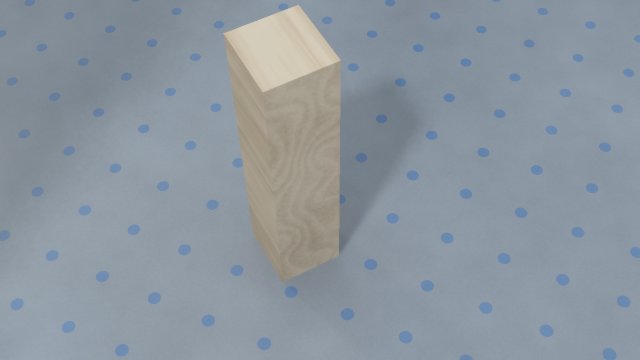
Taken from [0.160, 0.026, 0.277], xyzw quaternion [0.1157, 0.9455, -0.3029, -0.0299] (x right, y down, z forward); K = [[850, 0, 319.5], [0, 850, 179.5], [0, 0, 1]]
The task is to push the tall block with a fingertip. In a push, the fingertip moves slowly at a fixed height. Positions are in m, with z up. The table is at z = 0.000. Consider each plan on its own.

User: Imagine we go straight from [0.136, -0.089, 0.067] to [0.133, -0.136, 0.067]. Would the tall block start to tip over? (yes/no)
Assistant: yes

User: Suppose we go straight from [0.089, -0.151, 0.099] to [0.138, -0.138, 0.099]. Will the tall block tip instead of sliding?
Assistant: Yes.
